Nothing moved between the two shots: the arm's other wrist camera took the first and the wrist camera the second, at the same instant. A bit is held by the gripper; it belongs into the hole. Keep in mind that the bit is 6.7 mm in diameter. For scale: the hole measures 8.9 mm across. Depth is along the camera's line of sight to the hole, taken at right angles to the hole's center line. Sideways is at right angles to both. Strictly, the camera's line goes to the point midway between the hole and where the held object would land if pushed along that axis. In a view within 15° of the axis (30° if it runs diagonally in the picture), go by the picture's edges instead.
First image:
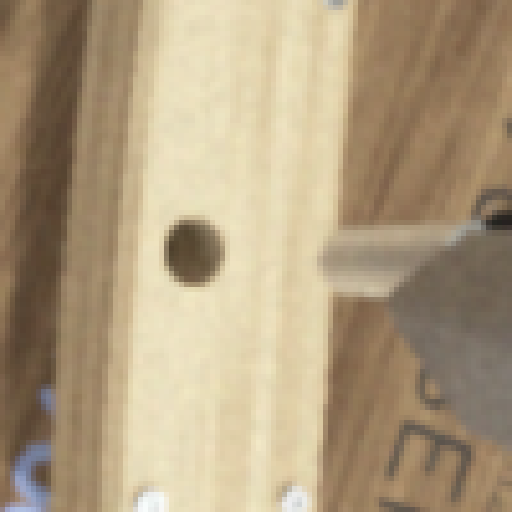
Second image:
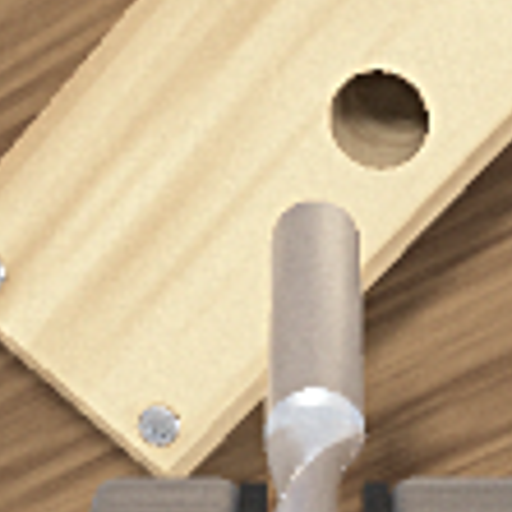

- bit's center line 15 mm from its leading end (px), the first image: (407, 261)
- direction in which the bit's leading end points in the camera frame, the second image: [0.00, -0.58, 0.82]
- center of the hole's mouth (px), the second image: (378, 120)
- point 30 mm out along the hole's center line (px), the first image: (327, 255)
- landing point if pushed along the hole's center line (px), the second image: (383, 117)
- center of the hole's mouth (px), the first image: (194, 251)
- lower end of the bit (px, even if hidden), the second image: (315, 236)
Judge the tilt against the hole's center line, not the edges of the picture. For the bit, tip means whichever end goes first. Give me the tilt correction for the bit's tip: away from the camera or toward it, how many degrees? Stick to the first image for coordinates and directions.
Toward the camera, 13°
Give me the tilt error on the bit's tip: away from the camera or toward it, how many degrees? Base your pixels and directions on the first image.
Away from the camera, 13°
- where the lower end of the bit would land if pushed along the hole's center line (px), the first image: (193, 255)
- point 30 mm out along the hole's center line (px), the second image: (318, 225)
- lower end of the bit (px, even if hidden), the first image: (346, 261)
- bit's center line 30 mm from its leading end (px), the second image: (315, 440)
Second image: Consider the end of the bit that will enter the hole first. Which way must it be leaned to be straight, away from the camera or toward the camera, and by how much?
Away from the camera, 3°
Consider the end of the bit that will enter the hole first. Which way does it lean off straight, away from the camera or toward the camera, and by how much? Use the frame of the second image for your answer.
Toward the camera, 3°
